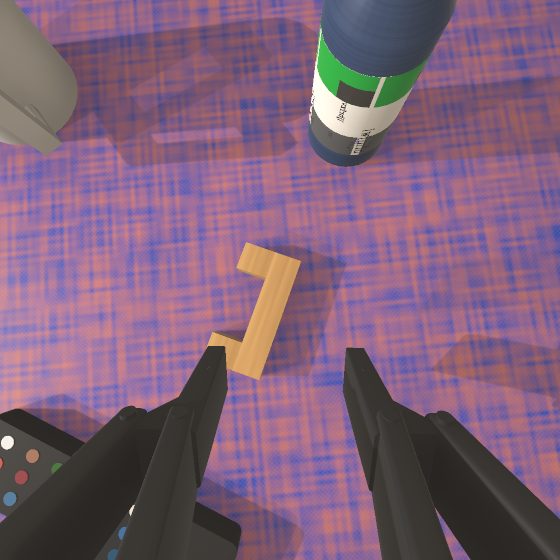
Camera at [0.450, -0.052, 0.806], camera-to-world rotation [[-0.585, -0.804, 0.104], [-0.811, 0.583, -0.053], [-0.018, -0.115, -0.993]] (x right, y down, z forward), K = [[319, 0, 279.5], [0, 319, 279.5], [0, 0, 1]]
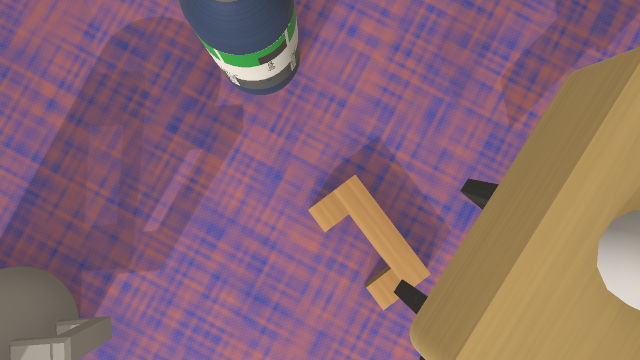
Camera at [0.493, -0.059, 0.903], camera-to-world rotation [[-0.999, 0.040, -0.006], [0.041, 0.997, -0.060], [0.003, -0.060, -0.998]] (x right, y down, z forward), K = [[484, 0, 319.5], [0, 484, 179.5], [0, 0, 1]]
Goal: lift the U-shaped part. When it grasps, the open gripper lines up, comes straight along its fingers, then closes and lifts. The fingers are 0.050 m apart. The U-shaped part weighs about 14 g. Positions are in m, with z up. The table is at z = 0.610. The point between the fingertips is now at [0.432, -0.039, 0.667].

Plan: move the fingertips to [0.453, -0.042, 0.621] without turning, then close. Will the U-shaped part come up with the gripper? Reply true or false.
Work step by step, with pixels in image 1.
Open fingertips: [225, 321] and [311, 322]
Their height above the table: 0.011 m
Way in: a finger hits the U-shaped part at [211, 345].
Answer: false

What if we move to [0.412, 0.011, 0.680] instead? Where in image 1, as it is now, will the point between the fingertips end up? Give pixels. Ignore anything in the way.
[207, 500]

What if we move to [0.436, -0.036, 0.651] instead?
[275, 361]

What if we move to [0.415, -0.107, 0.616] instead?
[396, 310]

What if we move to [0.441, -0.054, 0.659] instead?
[301, 331]
